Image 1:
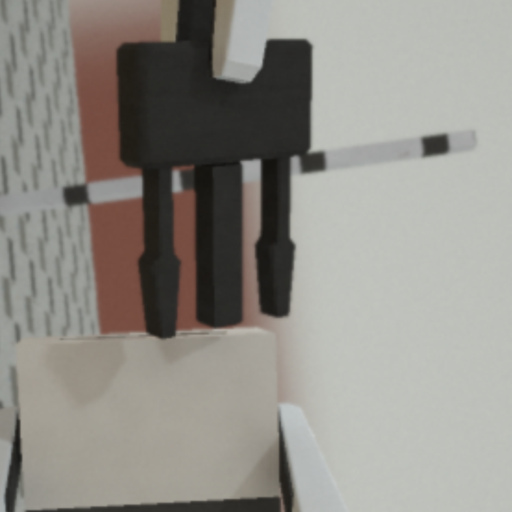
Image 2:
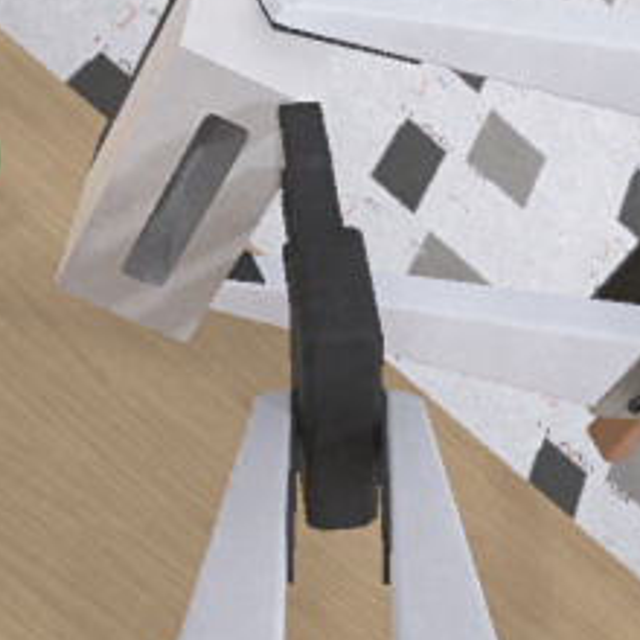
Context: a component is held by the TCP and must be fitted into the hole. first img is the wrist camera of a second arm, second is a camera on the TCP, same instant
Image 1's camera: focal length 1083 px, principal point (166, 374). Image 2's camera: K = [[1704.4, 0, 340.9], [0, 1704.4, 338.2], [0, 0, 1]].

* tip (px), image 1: (219, 324)
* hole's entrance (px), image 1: (143, 335)
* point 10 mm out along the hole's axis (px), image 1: (140, 274)
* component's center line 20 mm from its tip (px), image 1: (218, 193)
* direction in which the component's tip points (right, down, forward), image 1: [0.02, 0.96, 0.29]
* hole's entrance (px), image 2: (183, 204)
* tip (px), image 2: (300, 182)
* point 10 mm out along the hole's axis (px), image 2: (172, 253)
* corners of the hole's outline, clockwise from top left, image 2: (207, 110), (252, 131), (161, 290), (118, 272)
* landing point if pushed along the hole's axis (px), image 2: (302, 173)
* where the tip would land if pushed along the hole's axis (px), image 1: (219, 336)
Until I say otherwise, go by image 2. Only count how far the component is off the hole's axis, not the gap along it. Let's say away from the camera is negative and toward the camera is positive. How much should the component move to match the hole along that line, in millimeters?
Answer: -8 mm
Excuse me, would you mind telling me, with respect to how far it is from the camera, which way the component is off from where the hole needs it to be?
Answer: Too near the camera
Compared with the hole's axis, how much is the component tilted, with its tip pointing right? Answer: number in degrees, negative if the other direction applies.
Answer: -11
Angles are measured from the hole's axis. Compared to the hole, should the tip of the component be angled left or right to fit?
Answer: Right.
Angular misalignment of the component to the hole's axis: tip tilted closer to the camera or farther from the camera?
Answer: closer
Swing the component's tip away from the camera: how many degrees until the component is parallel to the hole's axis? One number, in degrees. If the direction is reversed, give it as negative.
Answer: 3
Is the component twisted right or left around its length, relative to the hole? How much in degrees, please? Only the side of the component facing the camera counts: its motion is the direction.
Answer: 27° left
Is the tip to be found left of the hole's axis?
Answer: no
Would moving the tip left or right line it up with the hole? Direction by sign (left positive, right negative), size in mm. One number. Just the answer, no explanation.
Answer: 13
